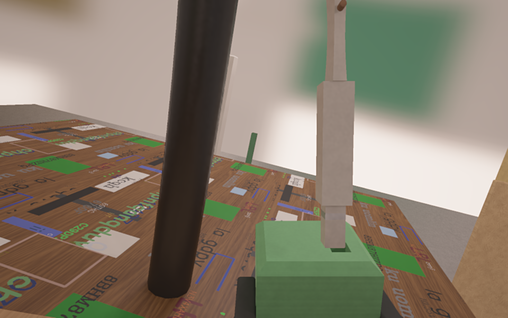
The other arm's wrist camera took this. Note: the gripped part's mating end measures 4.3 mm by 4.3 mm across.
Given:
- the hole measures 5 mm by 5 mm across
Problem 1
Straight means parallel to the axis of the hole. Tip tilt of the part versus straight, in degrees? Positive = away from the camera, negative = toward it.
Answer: -10°
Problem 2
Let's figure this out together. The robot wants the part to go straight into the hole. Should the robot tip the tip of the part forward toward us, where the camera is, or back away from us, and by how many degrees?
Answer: Back away from us, 10 degrees.
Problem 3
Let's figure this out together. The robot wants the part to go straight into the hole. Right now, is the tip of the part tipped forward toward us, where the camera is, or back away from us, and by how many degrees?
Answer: Forward toward us, 10 degrees.
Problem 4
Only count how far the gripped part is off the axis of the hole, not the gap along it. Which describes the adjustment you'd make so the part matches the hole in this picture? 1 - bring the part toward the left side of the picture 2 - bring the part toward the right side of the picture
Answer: 2
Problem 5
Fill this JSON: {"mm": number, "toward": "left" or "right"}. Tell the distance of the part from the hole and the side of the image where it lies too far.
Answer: {"mm": 2, "toward": "left"}
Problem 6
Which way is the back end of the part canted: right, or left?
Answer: It's canted left.
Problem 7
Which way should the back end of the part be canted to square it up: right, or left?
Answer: It should be canted right.
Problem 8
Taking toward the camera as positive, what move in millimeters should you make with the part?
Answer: -12 mm
